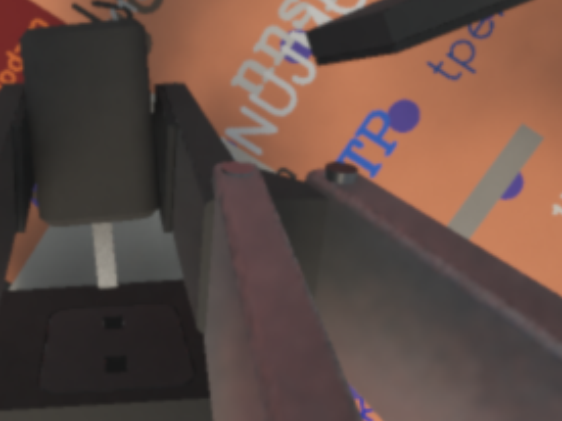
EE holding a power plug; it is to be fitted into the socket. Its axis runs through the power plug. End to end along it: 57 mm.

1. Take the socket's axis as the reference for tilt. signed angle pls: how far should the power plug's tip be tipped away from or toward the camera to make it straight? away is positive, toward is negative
+2°

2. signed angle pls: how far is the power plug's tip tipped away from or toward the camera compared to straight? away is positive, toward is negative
-2°

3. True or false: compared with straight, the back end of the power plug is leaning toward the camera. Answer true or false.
false

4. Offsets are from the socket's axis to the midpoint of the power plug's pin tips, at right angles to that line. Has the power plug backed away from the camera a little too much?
No

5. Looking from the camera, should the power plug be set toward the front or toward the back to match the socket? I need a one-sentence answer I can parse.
It should be set toward the back.

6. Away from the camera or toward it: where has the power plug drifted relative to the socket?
Toward it

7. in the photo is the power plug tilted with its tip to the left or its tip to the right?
right
